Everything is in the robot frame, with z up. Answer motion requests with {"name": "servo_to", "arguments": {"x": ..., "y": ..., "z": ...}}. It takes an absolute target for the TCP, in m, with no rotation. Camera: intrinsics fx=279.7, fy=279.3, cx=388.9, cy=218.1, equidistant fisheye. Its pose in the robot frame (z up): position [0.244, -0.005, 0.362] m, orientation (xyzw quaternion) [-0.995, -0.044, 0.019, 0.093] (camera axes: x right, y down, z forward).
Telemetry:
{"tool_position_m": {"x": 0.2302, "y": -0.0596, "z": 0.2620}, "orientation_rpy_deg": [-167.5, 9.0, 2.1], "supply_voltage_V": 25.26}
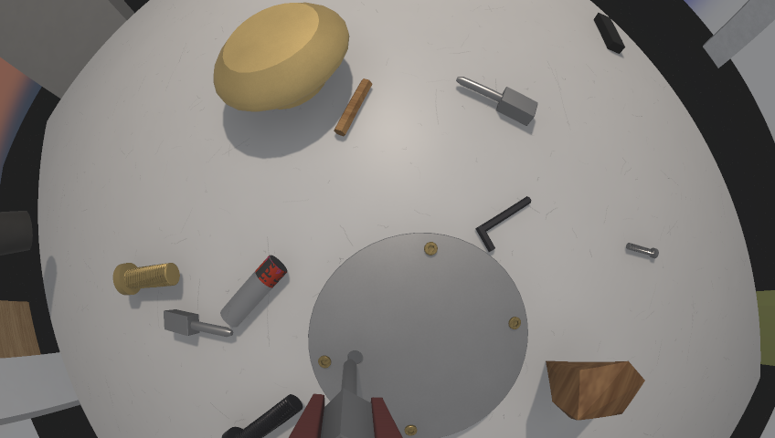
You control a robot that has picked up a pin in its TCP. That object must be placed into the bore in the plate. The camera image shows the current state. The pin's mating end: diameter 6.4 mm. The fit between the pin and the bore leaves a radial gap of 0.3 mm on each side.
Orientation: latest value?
[-167.5, 9.0, 2.1]
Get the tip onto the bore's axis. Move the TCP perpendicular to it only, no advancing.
{"name": "servo_to", "arguments": {"x": 0.2321, "y": -0.0579, "z": 0.2620}}
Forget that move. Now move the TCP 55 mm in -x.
{"name": "servo_to", "arguments": {"x": 0.1752, "y": -0.0596, "z": 0.2620}}
